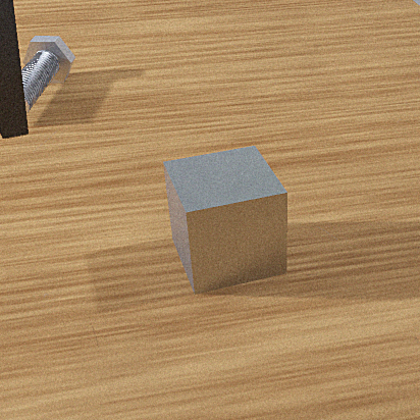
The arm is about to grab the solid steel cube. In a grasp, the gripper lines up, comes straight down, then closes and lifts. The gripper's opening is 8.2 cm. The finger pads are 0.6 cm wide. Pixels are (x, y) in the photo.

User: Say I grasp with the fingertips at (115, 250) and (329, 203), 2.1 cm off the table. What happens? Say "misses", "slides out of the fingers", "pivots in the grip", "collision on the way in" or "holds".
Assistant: holds
